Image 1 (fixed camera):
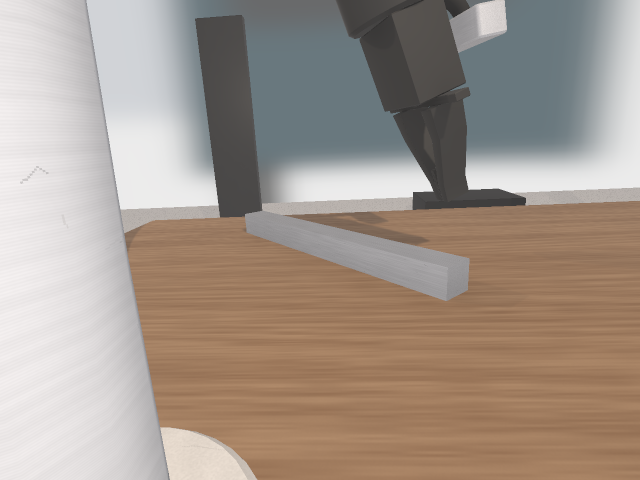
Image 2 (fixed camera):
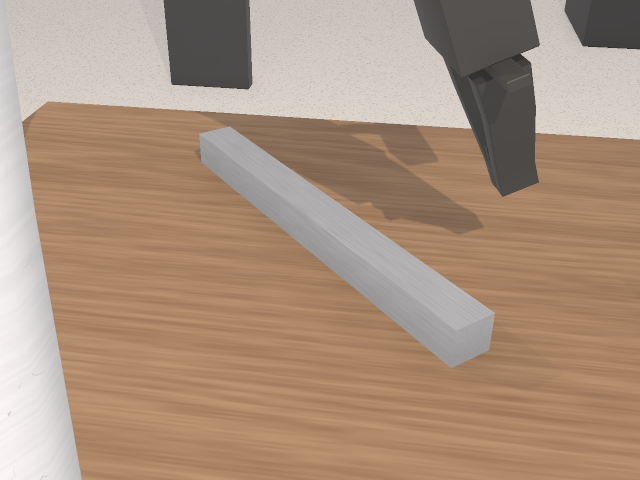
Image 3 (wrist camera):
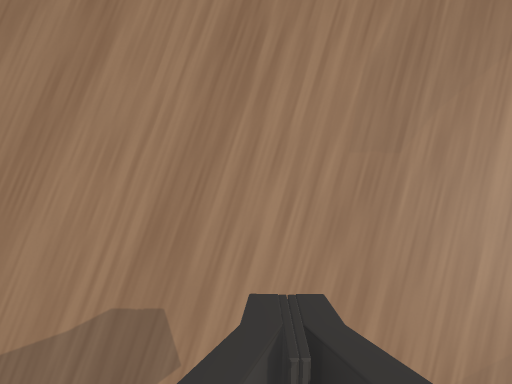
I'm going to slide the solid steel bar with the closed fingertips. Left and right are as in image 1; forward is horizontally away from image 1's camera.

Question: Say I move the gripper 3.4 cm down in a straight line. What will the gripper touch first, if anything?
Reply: Nothing
